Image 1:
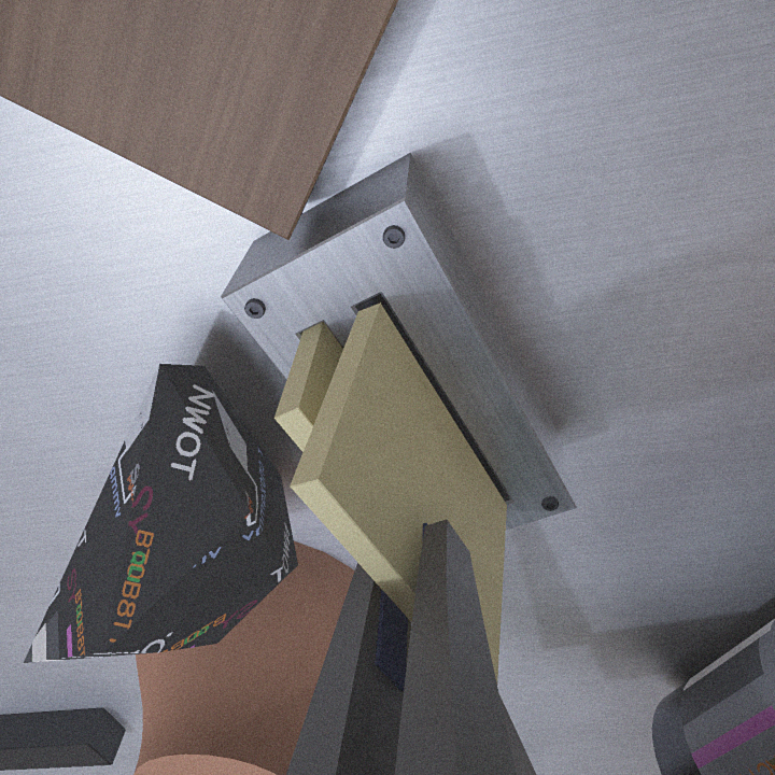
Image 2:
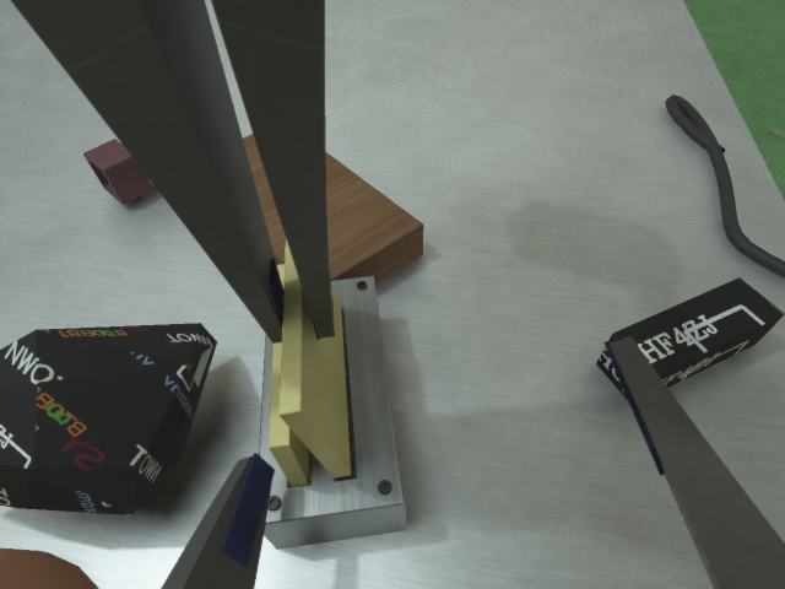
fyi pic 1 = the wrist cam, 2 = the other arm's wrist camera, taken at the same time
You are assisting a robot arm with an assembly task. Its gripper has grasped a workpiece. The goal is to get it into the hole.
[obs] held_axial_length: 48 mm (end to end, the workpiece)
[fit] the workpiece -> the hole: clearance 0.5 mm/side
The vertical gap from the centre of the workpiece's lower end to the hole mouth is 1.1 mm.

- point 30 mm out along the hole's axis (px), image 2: (327, 333)
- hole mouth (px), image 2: (339, 382)
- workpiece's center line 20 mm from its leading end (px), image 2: (321, 352)
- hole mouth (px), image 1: (441, 415)
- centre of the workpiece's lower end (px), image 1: (440, 418)
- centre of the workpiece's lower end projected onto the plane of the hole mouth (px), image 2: (338, 382)
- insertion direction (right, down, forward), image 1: [0.06, -0.59, 0.80]
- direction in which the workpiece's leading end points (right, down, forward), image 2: [0.18, 0.61, 0.78]
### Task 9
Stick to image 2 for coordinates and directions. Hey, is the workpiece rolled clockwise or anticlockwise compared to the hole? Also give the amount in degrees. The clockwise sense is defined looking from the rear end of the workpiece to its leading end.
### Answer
1° clockwise
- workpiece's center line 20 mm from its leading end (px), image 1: (429, 483)
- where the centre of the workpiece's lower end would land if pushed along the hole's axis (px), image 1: (440, 415)
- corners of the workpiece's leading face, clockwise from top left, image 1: (358, 310), (380, 302), (506, 504), (487, 508)
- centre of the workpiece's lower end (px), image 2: (338, 381)
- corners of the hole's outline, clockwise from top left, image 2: (326, 309), (342, 307), (355, 477), (334, 479)
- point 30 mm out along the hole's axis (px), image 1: (442, 510)
